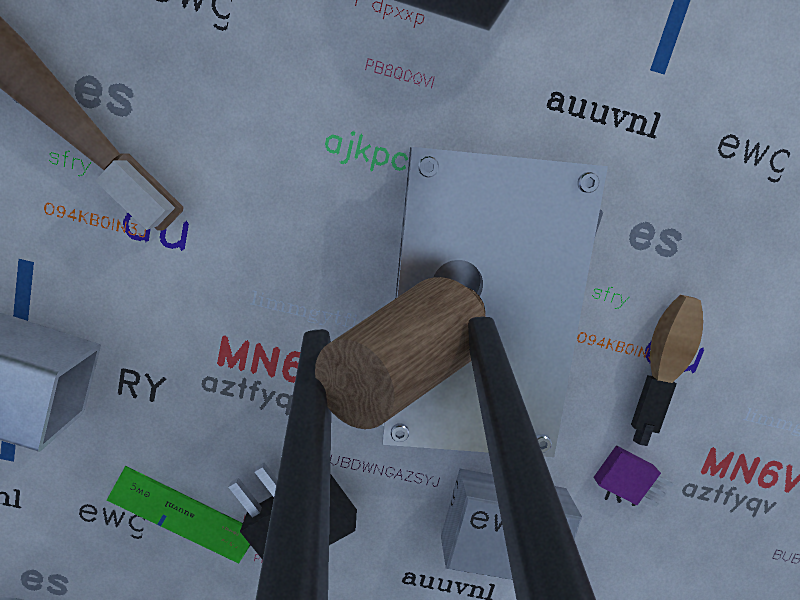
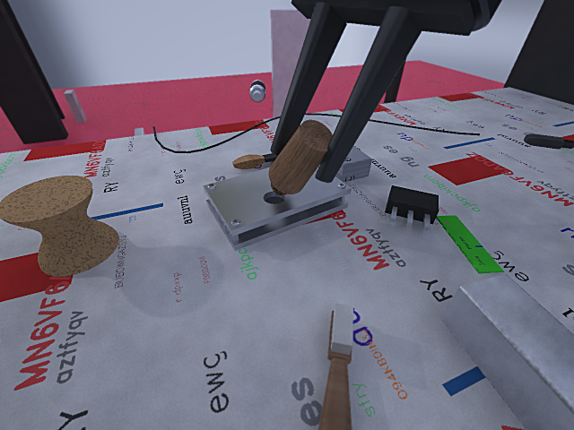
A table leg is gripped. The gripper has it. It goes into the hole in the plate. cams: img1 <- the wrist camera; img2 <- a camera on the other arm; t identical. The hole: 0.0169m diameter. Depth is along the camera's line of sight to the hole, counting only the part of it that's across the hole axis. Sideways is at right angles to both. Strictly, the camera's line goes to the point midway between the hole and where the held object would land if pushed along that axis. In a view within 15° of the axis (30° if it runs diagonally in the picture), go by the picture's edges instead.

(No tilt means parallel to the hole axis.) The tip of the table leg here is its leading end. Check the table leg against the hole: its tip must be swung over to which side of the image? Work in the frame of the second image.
Right
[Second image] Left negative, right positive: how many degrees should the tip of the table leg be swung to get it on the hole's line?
20°
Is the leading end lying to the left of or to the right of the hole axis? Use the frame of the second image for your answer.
right
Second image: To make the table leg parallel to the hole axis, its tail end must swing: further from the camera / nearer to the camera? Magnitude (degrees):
further, 26°
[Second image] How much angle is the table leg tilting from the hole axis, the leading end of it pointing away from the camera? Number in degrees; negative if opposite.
26
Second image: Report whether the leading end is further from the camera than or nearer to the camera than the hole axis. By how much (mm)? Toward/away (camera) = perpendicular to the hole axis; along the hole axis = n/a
further, 4.4 mm
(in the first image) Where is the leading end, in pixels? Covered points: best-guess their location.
(463, 309)
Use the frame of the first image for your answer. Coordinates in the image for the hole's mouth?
(457, 285)
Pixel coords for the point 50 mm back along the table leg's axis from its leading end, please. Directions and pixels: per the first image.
(379, 367)
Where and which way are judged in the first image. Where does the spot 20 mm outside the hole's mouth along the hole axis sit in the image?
(466, 300)
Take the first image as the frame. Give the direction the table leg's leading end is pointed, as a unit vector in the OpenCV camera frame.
[0.51, -0.27, 0.82]
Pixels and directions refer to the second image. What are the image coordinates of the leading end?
(280, 186)
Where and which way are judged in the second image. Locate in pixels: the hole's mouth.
(274, 197)
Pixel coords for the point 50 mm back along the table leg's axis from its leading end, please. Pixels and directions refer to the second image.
(308, 146)
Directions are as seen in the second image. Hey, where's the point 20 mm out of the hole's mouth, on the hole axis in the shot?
(273, 174)
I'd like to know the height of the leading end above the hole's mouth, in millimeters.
6.8 mm
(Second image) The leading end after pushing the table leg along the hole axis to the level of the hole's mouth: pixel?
(280, 194)
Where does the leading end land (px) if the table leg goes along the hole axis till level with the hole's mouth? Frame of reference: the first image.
(460, 303)
